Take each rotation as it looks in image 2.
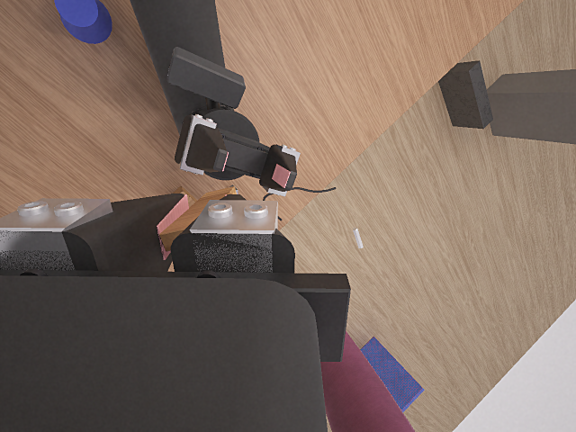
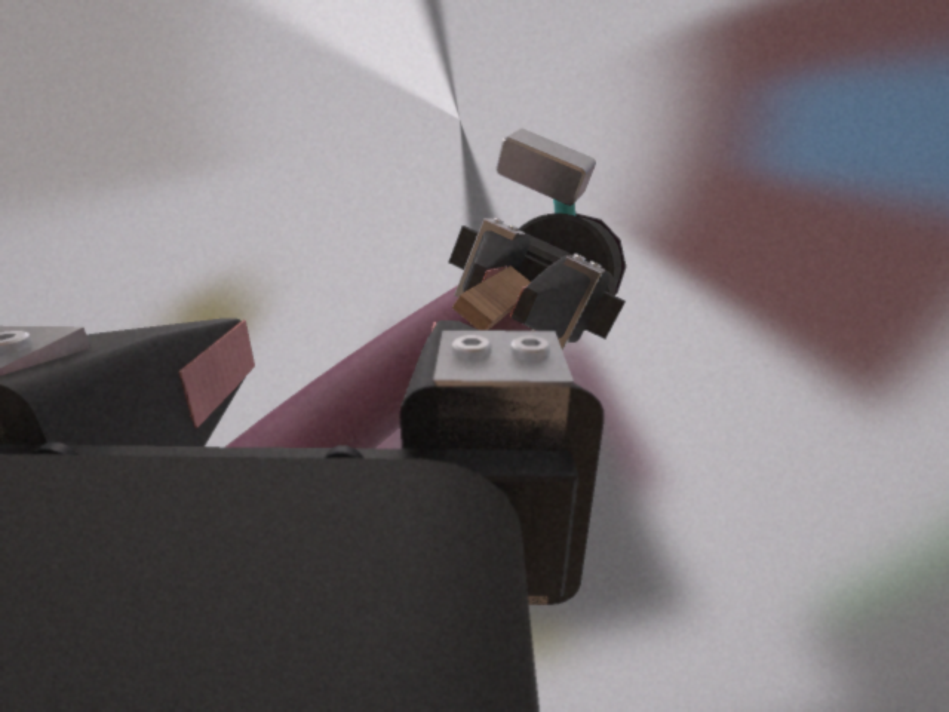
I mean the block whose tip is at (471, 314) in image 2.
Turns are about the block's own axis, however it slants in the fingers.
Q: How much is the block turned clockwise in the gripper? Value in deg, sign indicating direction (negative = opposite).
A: 14
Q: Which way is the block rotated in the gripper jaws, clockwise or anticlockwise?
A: clockwise
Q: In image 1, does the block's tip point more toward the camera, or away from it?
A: away
